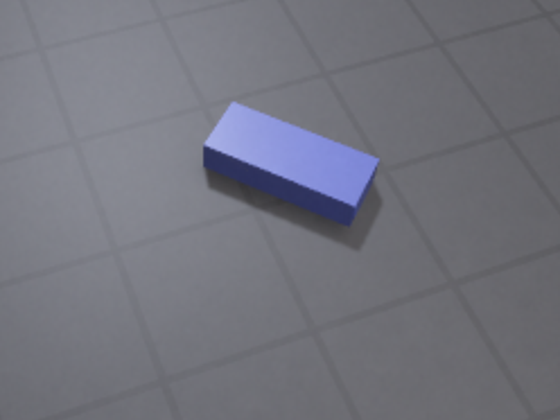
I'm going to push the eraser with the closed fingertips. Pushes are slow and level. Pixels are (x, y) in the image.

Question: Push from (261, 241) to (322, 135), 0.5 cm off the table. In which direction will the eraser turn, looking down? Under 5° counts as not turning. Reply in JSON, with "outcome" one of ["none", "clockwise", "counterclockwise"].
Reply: {"outcome": "counterclockwise"}

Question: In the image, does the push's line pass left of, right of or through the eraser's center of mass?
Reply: Right of it

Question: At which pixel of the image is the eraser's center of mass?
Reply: (289, 162)

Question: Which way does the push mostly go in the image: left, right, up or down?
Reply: up
